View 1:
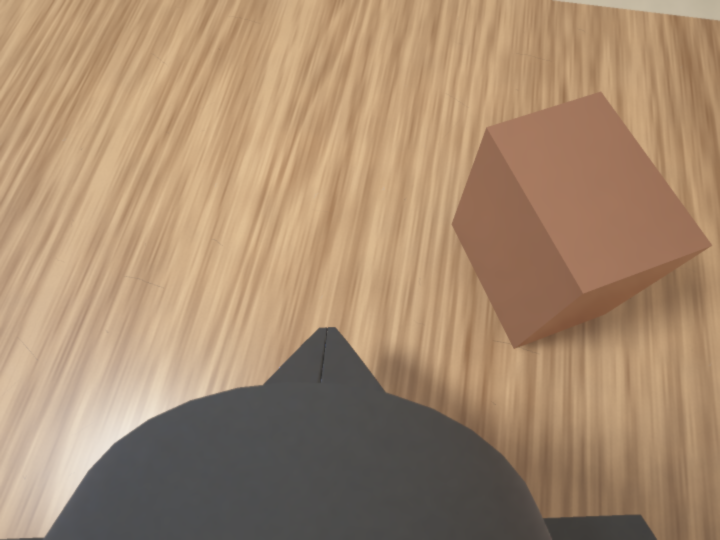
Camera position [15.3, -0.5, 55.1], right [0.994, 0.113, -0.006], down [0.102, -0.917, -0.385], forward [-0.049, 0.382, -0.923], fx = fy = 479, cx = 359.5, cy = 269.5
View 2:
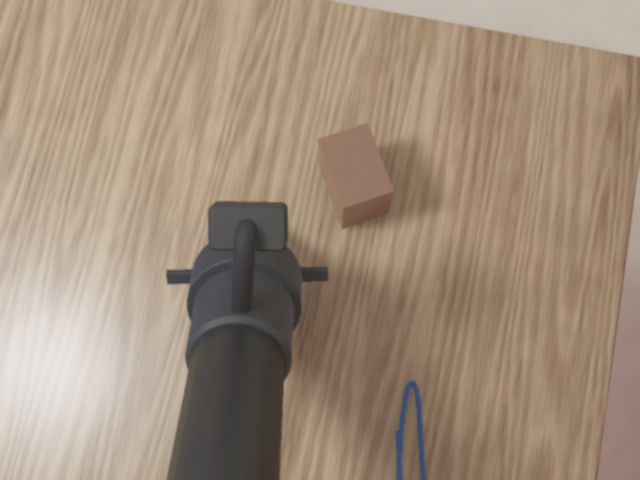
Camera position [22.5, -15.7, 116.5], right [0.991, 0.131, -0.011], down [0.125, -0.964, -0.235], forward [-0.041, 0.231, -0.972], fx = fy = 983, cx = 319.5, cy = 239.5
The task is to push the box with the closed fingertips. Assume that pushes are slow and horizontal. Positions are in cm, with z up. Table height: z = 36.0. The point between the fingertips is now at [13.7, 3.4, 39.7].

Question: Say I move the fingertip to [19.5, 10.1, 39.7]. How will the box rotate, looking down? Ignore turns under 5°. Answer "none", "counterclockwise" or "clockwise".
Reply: clockwise

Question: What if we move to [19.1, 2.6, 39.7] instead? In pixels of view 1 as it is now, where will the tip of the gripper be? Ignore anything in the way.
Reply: [492, 377]

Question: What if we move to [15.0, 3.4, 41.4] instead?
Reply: [366, 326]

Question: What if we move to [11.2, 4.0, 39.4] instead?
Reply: [256, 313]

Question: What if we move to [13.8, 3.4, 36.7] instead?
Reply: [335, 356]

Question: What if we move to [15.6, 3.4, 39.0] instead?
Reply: [383, 347]
